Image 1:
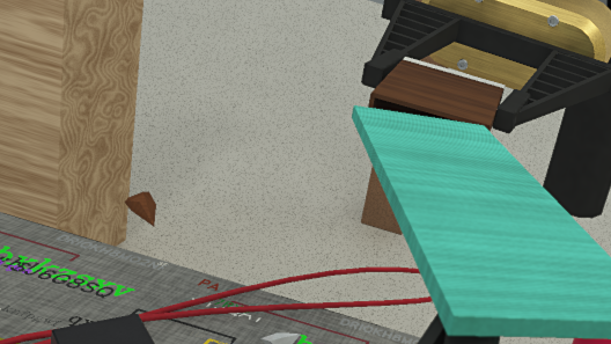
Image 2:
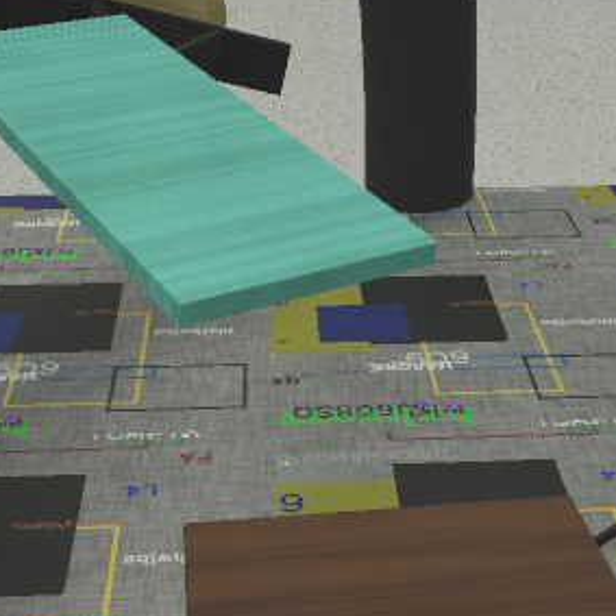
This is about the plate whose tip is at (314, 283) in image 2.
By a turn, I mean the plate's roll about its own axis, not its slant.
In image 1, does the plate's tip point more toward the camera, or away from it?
Away
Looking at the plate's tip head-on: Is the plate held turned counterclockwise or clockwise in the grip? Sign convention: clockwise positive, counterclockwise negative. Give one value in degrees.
-16
